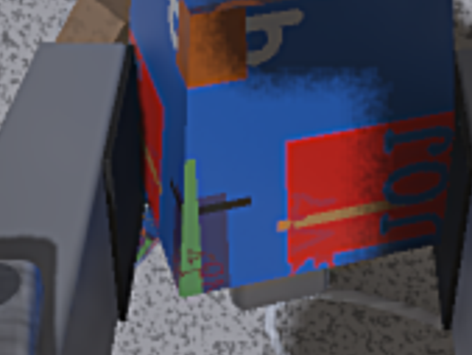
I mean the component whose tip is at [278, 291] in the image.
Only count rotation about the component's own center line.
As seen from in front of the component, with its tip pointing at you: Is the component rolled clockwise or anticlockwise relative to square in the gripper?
clockwise
